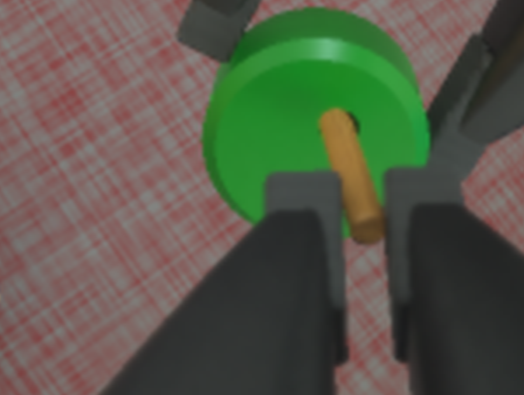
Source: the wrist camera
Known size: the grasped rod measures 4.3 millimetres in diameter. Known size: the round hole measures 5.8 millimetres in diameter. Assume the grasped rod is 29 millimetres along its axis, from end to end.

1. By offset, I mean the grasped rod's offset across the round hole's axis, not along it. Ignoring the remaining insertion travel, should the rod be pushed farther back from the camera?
Yes.
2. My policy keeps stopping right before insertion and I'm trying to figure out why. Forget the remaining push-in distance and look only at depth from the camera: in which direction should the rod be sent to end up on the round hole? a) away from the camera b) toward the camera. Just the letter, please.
a
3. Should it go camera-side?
No.
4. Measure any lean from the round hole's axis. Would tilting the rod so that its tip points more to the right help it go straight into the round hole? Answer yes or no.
yes
